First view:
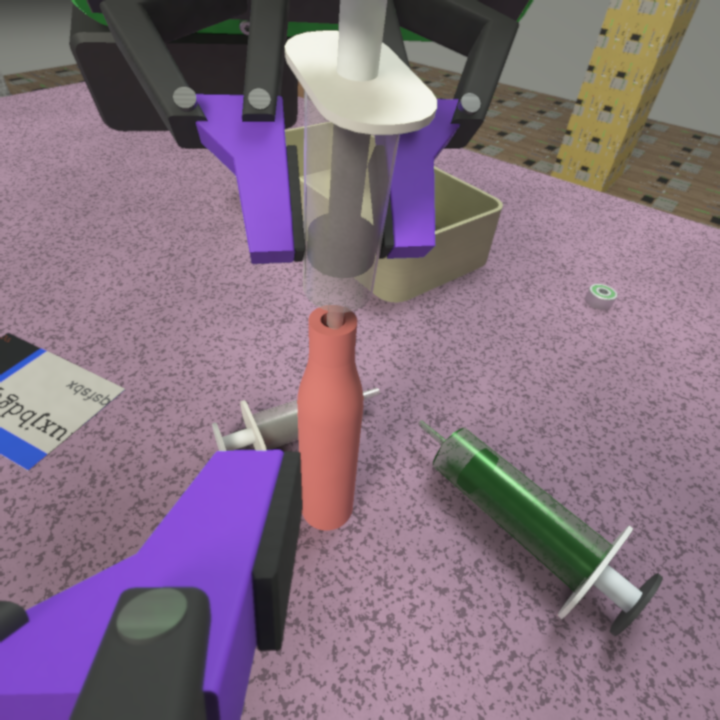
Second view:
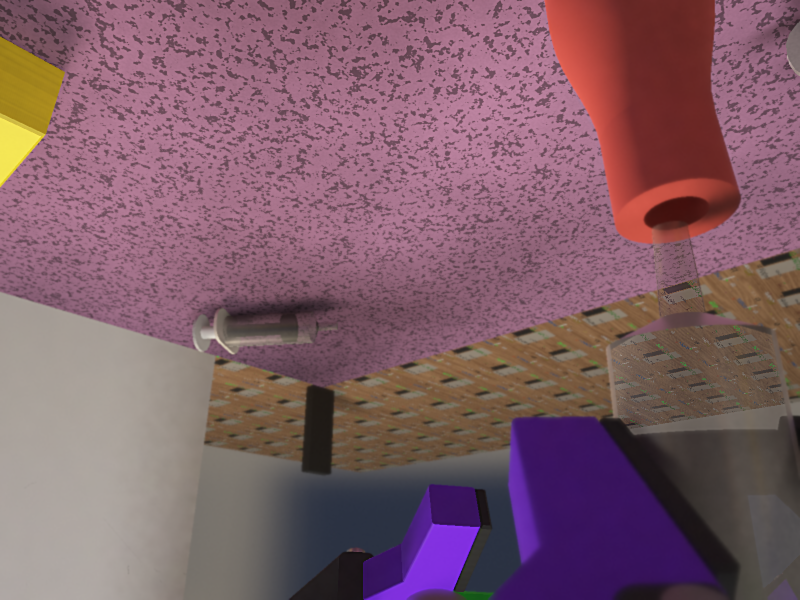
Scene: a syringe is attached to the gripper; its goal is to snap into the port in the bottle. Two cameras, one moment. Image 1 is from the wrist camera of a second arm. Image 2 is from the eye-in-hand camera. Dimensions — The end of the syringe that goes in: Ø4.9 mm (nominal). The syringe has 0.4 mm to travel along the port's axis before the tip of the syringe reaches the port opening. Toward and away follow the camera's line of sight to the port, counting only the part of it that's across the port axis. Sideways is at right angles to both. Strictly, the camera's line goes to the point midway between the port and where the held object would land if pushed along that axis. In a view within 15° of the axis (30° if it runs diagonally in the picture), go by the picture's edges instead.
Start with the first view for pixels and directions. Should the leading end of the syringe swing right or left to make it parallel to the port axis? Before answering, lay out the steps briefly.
Leading end at x=334, y=324
50 mm back along its center line: x=350, y=149
If it were straight, that would be at x=341, y=131
The difference has a component of 9.1 px right
At about 5.16 px/mm, that's 9.1 / 5.16 = 1.8 mm
Its back end leans asin(1.8 / 50) = 2° that way, so its leading end points left
=> Right
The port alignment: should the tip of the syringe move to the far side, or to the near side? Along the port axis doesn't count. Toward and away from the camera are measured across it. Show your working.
The first view: leading end at x=334, y=324, port at x=333, y=319
The second view: leading end at x=669, y=227, port at x=675, y=213
Let g be the gap along the axis, d the offset away from the first view's camera, and s the offset to the right in the first view
s ≈ 0.5 mm
In the first view it looks -1.1 mm out along the axis: 0.77 g + 0.63 d = -1.1
In the second view it looks 1.4 mm out along the axis: 0.87 g - 0.39 d + 0.31 s = 1.4
Solving: g = 0.4 mm, d = -2.3 mm
=> Far side
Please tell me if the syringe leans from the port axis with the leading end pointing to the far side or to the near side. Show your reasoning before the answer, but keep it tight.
If it were straight, the syringe would be seen about 50° from end-on
It's seen about 41° from end-on
Its back end leans 50 - 41 = 9° to the near side, so its leading end points to the far side
=> Far side
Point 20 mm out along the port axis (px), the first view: x=335, y=256
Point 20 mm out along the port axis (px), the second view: x=715, y=378
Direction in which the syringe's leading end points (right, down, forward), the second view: [-0.01, -0.96, 0.28]
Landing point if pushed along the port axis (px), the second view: x=668, y=224
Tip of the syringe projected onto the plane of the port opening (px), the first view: x=334, y=325
